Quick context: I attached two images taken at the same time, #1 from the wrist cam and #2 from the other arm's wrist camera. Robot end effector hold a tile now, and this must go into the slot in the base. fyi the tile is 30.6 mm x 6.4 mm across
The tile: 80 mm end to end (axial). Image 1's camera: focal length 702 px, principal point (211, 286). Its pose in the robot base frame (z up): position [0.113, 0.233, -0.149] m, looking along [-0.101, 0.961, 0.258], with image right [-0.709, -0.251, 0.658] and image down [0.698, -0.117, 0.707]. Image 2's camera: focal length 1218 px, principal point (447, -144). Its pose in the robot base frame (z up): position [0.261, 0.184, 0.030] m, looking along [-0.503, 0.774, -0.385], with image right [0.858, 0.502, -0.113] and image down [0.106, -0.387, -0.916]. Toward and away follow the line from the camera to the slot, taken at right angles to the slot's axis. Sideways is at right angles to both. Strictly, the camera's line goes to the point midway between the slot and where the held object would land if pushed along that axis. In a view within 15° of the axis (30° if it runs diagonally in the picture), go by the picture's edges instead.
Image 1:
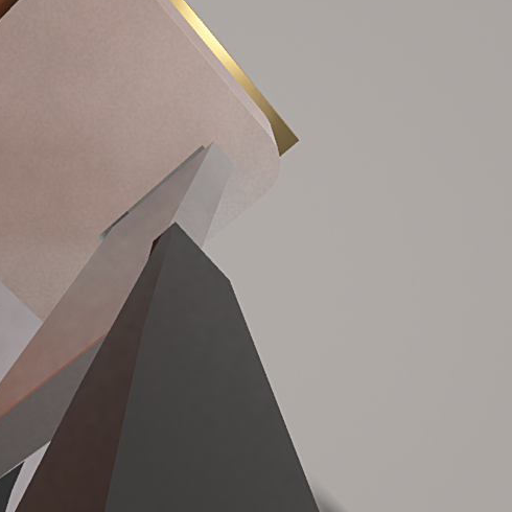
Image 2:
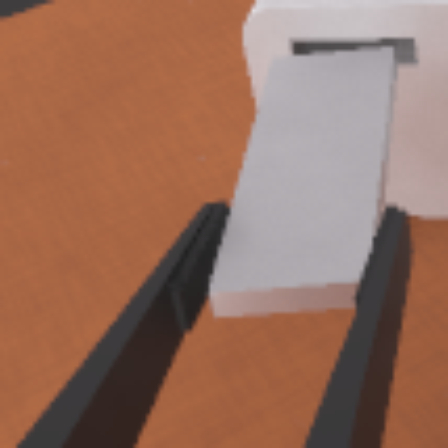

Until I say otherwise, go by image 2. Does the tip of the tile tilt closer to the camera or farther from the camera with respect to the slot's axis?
farther
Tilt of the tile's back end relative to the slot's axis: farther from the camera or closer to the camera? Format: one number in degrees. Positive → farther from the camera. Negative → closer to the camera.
-3
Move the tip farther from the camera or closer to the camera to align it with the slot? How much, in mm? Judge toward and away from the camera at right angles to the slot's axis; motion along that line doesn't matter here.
closer, 2.2 mm
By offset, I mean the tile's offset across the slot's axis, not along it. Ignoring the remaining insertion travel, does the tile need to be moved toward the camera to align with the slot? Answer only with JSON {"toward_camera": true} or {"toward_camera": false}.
{"toward_camera": true}
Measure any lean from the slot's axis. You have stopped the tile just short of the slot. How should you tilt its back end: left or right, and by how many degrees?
Left, 7°
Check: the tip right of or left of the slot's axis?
left
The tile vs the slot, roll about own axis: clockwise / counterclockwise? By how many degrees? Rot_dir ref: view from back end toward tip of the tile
0°
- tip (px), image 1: (171, 196)
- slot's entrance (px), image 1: (160, 205)
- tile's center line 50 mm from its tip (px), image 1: (111, 299)
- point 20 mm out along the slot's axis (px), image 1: (150, 231)
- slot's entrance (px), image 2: (353, 53)
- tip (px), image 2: (335, 62)
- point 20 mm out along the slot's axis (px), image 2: (335, 99)
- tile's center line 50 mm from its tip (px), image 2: (310, 195)
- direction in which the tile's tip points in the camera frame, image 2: [0.02, -0.40, 0.92]
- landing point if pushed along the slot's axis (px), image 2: (338, 54)
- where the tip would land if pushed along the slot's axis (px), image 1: (172, 192)
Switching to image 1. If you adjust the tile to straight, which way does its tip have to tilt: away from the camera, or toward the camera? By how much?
Away from the camera, 6 degrees
